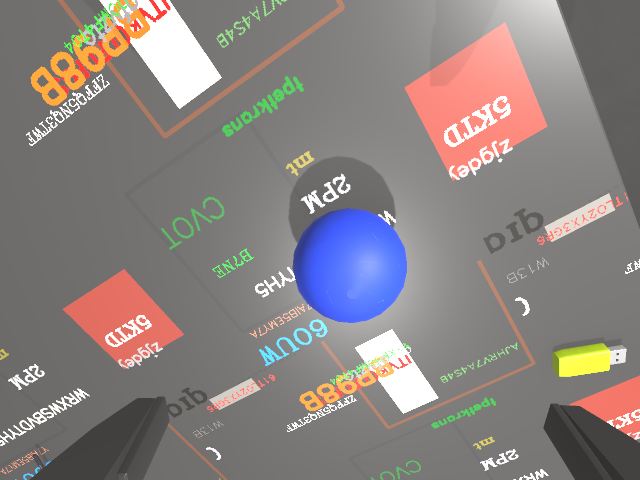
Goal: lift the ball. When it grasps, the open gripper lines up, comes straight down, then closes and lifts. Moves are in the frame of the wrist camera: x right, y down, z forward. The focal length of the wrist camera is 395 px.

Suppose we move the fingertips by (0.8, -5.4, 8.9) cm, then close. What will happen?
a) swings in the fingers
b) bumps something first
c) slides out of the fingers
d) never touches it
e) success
c

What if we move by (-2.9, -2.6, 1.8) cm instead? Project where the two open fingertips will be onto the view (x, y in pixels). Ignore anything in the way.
(102, 307) and (427, 312)

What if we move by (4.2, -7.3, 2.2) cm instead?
(314, 171) and (631, 175)
